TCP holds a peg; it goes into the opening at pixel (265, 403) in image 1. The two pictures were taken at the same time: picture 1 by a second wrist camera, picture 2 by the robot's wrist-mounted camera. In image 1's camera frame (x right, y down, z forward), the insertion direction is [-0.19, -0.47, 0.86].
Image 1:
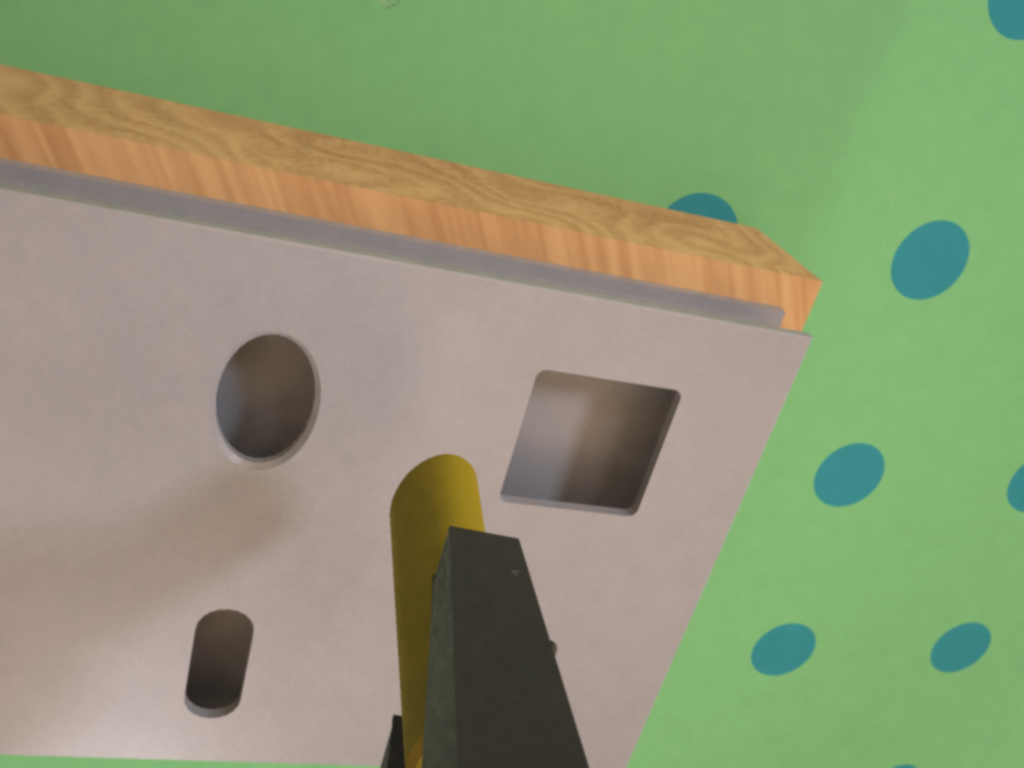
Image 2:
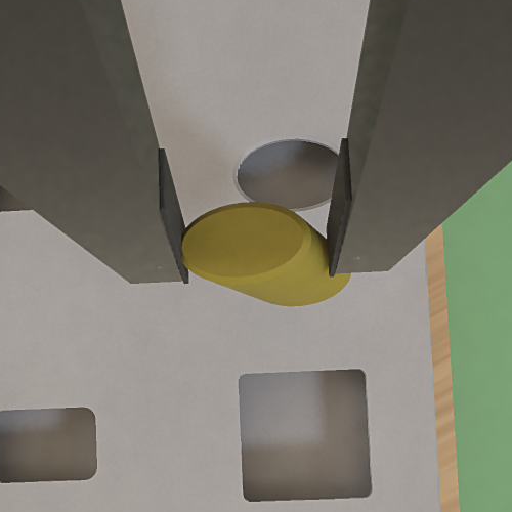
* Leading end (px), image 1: (432, 497)
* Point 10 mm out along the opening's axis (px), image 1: (263, 438)
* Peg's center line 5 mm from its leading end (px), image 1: (435, 526)
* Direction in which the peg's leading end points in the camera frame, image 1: [-0.14, -0.66, 0.74]
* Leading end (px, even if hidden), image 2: (298, 274)
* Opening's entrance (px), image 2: (291, 172)
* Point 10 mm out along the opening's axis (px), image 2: (293, 159)
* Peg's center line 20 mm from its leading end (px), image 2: (271, 259)
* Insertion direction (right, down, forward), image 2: [0.06, 0.08, 1.00]
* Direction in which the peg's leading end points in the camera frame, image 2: [0.30, 0.05, 0.95]
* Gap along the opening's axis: 19.1 mm
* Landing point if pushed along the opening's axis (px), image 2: (294, 288)
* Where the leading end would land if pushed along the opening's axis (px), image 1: (417, 426)
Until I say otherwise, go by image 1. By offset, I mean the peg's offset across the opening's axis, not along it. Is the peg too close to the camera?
No.
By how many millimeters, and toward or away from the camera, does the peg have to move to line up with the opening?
6.5 mm toward the camera.
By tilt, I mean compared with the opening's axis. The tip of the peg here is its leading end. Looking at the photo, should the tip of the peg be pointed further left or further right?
It should be pointed further left.
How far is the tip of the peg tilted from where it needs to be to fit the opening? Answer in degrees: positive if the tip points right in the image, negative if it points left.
+3°
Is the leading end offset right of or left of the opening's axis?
Right
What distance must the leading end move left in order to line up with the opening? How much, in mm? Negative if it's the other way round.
22.0
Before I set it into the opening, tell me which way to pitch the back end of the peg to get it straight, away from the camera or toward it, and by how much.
Toward the camera by 13°
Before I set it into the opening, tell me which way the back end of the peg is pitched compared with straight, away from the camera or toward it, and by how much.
Away from the camera by 13°
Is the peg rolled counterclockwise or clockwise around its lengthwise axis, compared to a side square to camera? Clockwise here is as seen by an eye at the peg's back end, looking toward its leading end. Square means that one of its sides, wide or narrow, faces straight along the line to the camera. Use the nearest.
Clockwise
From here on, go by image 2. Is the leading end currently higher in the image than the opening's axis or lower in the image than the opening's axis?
Lower
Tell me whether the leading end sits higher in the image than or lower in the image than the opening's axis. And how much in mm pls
22.9 mm lower
